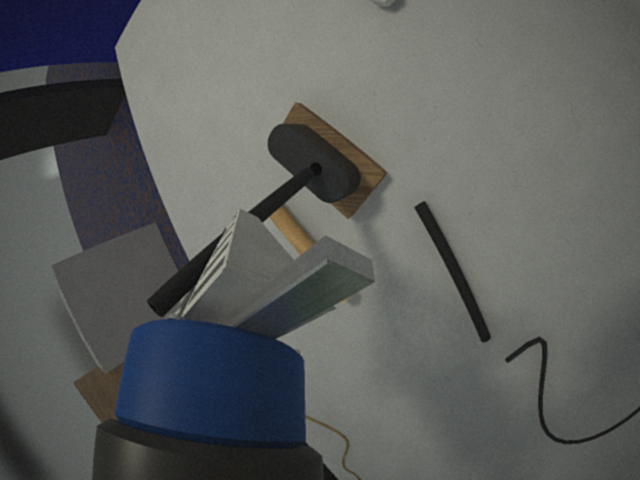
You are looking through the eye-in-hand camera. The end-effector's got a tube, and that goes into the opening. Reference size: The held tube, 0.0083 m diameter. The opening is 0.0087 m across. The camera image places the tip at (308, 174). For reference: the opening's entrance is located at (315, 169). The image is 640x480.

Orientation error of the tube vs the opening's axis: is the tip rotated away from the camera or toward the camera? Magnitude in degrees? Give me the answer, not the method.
toward, 5°
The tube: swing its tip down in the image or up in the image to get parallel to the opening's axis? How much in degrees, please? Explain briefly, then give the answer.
Tip at (308, 174)
50 mm back along its center line: (255, 217)
If it were straight, that would be at (251, 190)
The difference has a component of 27.6 px down in the image
At about 2.21 px/mm, that's 27.6 / 2.21 = 12.5 mm
Its tail end leans asin(12.5 / 50) = 14° that way, so its tip points up in the image
Answer: down, 14°
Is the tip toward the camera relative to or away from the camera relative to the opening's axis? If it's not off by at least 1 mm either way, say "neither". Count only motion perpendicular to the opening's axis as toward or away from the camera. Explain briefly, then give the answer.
Tip at (308, 174), opening at (315, 169)
Gap along the axis ≈ 5.2 mm
Pushed straight in, it lands at (312, 173)
Its miss has a component of 4.1 px away from the camera
Scale that way ≈ 1.45 px/mm
Offset = 4.1 / 1.45 = 2.8 mm
Answer: away
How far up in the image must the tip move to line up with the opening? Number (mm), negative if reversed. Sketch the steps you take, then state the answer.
Tip at (308, 174), opening at (315, 169)
Gap along the axis ≈ 5.2 mm
Pushed straight in, it lands at (312, 173)
Its miss has a component of 2.7 px down in the image
Scale that way ≈ 1.66 px/mm
Offset = 2.7 / 1.66 = 1.6 mm
Answer: 1.6
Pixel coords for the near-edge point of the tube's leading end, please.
(313, 172)
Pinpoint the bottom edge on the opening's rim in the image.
(317, 176)
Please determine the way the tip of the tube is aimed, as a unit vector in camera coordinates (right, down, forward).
[0.46, -0.56, 0.69]
